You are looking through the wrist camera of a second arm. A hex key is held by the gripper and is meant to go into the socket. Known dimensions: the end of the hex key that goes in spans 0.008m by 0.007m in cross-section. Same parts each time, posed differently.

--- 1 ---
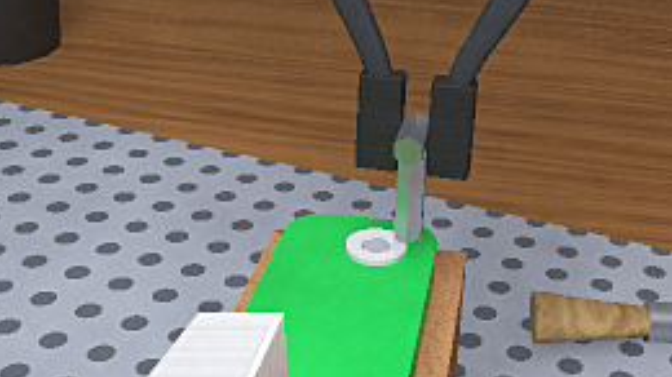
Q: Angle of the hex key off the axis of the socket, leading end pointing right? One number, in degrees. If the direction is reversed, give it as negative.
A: 0

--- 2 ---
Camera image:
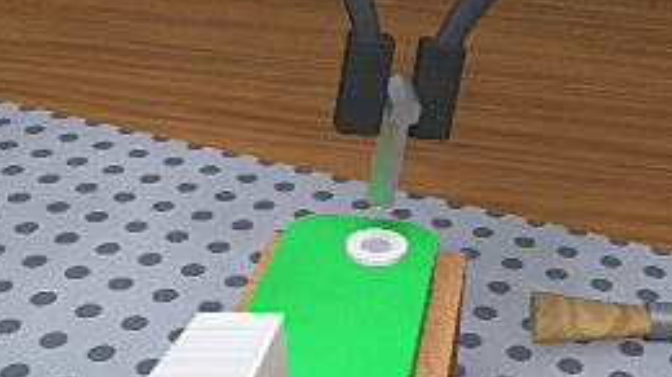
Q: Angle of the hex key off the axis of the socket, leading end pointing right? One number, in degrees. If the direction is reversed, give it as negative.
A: -6

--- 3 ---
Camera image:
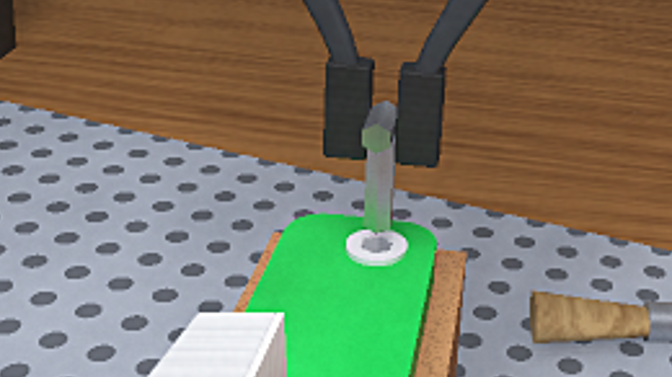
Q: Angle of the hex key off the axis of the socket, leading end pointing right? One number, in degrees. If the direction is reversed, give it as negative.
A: 0

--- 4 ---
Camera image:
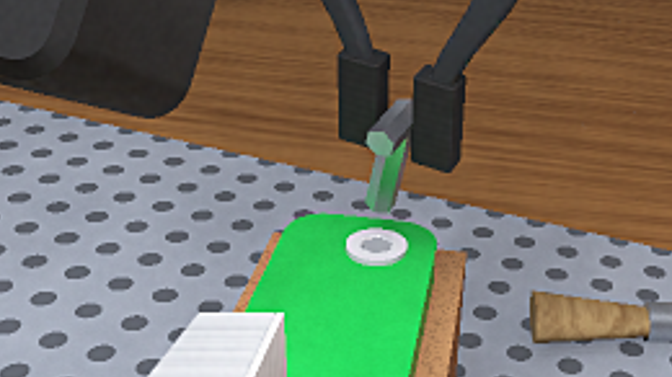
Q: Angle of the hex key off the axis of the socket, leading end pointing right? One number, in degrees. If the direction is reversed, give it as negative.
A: -8

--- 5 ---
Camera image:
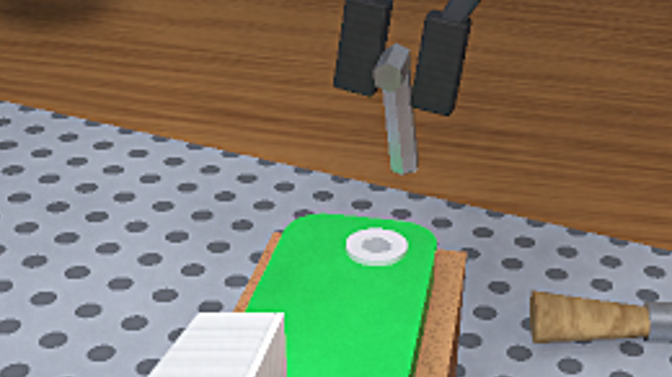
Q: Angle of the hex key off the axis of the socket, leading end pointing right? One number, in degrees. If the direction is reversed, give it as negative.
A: 8

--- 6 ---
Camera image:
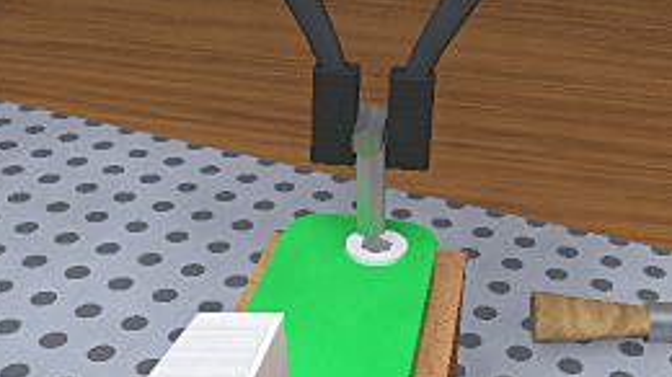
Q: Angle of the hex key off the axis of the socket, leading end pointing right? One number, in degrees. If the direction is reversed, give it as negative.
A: 3

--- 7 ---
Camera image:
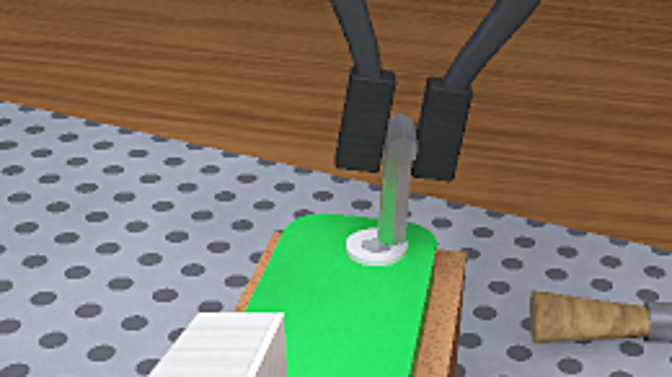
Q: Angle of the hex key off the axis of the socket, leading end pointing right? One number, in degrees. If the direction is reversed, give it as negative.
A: -1

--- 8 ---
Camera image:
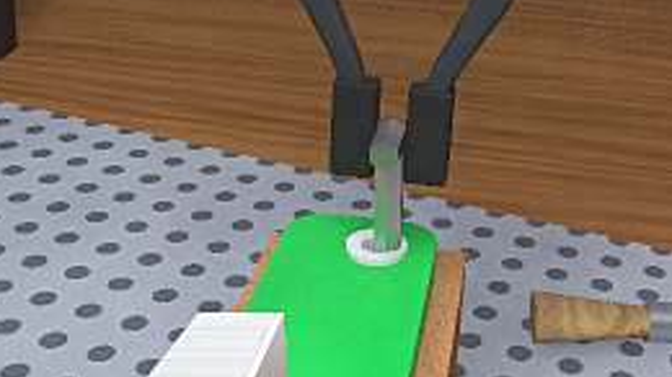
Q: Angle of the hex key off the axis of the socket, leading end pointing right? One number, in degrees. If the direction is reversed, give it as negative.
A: 2
